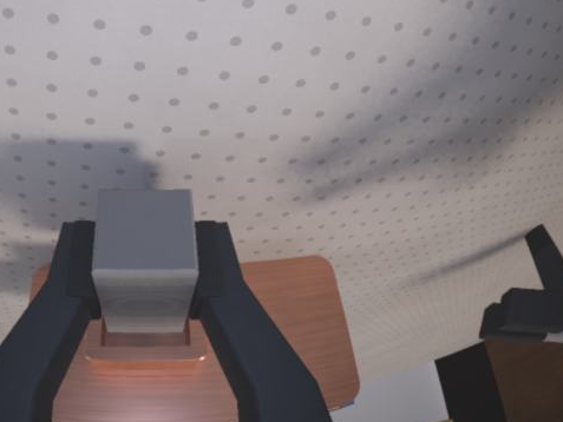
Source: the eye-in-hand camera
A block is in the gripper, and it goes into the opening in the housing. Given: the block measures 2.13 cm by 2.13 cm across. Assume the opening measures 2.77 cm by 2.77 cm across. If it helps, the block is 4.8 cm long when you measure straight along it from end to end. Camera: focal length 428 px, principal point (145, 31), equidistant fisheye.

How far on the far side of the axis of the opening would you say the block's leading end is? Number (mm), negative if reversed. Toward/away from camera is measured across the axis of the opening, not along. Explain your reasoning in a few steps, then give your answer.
Tip at (145, 301), opening at (145, 307)
Gap along the axis ≈ 10.4 mm
Pushed straight in, it lands at (145, 311)
Its miss has a component of 3.8 px toward the camera
Scale that way ≈ 2.75 px/mm
Offset = 3.8 / 2.75 = 1.4 mm
Answer: -1.4
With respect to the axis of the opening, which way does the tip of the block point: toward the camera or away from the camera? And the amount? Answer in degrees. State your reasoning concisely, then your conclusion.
Tip at (145, 301)
30 mm back along its center line: (145, 262)
If it were straight, that would be at (145, 262)
The difference has a component of 0.1 px toward the camera
At about 3.55 px/mm, that's 0.1 / 3.55 = 0.0 mm
Its rear end leans asin(0.0 / 30) = 0° that way
Answer: 0 deg
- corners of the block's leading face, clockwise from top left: (113, 272), (176, 272), (179, 330), (111, 330)
